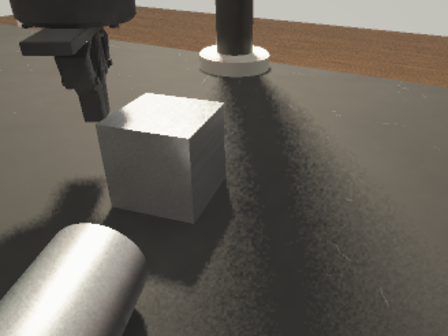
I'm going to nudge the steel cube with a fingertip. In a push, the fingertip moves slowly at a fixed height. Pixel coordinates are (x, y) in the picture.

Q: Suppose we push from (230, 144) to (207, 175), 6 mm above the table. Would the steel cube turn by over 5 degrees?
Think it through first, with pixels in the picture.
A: In the picture, it goes mostly down.
The center of mass is at (168, 154). Projected to the push's height, it's at (171, 182).
The push's line passes right of the center of mass.
Pushing down, right of the center of mass, turns it clockwise.
Answer: Yes.
